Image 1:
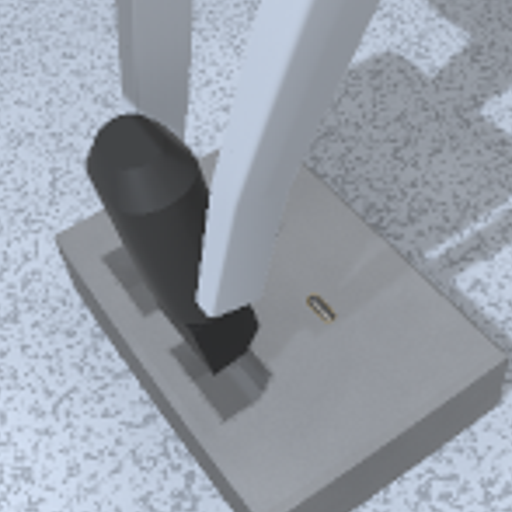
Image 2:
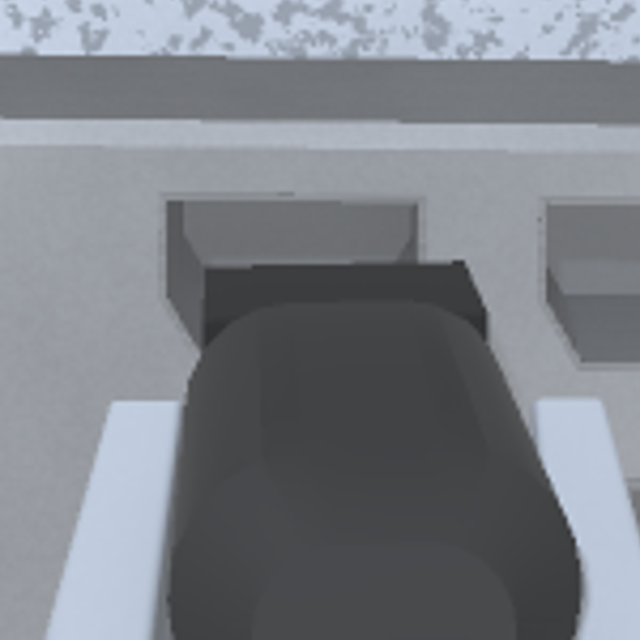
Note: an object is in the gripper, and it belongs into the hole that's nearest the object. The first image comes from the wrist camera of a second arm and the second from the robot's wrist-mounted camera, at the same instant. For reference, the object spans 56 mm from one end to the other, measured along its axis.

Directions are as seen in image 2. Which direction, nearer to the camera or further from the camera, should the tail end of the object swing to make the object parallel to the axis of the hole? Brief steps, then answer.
If it were straight, the object would be seen about 23° from end-on
It's seen about 17° from end-on
Its tail end leans 23 - 17 = 6° nearer to the camera, so its tip points further from the camera
Final answer: Further
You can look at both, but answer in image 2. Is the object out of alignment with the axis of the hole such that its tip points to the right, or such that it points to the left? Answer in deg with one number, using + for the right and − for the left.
-3
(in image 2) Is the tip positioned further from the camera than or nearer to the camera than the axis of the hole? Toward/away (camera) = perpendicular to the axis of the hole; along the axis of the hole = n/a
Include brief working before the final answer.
Image 2: tip at [335, 346], hole at [292, 280]
Image 1: tip at [213, 324], hole at [224, 367]
Let g be the gap along the axis, d the offset away from image 2's camera, and s the offset to the right in image 2
s ≈ 4.3 mm
In image 2 it looks 5.2 mm out along the axis: 0.37 g + 0.93 d - 0.03 s = 5.2
In image 1 it looks 9.8 mm out along the axis: 0.56 g + 0.26 d + 0.79 s = 9.8
Solving: g = 10.8 mm, d = 1.4 mm
Final answer: Further
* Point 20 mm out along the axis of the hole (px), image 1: [211, 314]
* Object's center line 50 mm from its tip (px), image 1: [139, 164]
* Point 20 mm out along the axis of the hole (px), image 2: [283, 373]
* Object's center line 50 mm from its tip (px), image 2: [377, 592]
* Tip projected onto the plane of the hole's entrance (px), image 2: [337, 299]
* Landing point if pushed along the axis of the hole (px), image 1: [220, 351]
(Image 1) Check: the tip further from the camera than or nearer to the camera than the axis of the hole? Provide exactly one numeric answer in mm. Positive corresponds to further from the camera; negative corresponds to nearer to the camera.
4.6
